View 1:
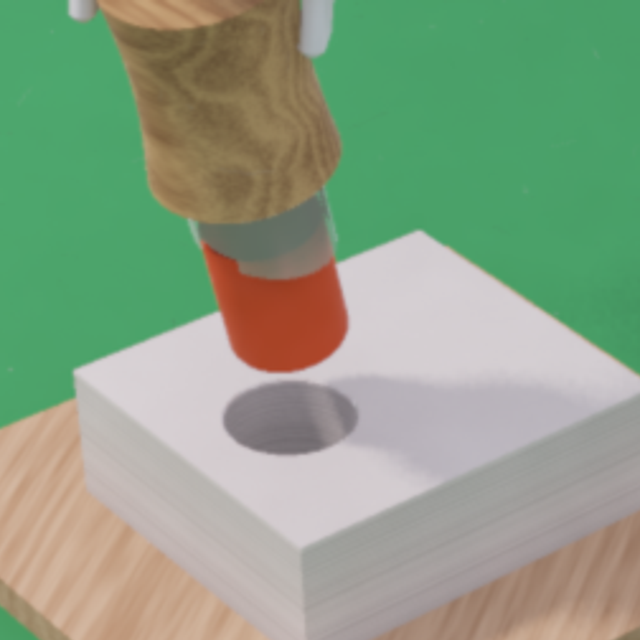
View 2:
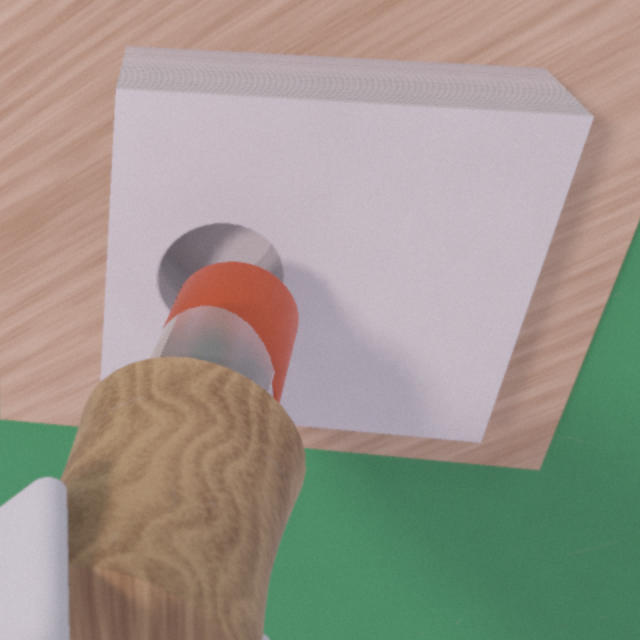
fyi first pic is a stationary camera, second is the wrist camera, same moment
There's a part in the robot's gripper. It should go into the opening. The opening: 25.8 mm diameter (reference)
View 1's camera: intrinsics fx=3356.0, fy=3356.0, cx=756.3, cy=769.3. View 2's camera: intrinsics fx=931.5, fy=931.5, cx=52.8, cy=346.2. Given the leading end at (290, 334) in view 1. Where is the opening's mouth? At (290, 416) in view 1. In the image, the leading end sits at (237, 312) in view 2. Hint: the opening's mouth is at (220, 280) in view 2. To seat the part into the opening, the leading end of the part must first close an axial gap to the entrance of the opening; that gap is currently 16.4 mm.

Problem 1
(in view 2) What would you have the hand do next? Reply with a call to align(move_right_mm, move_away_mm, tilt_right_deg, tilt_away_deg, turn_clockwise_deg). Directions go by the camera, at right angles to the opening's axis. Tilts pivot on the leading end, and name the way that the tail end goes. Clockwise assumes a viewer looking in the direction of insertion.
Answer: align(-3.0, 1.9, 12, 0, 0)
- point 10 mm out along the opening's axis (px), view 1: (287, 372)
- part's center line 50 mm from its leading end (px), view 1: (235, 125)
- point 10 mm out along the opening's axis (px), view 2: (220, 305)
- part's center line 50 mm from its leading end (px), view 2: (177, 484)
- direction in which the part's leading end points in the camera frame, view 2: [0.33, -0.54, 0.77]
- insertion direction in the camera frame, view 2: [0.13, -0.55, 0.83]
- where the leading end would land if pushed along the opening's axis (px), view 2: (234, 271)
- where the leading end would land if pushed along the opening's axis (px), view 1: (294, 405)
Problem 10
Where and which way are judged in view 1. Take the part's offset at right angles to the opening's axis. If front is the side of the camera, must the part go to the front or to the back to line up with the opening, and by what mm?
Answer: To the front, 3.5 mm.
